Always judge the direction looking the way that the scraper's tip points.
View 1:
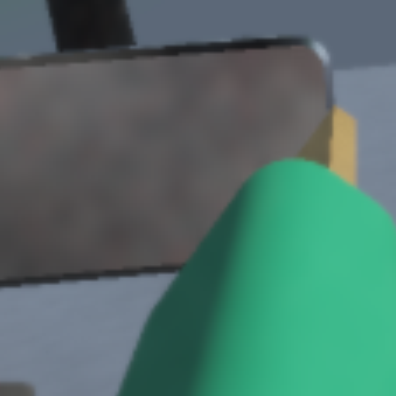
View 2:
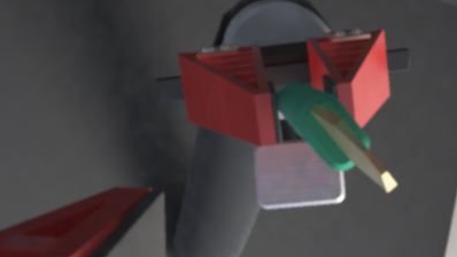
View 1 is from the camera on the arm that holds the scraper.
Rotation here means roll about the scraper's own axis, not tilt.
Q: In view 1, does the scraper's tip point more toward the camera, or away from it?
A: away
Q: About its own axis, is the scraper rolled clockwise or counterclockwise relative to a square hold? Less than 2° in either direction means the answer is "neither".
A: clockwise
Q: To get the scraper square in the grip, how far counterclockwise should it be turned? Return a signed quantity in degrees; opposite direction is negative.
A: 31.7
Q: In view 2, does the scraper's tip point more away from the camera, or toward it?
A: toward
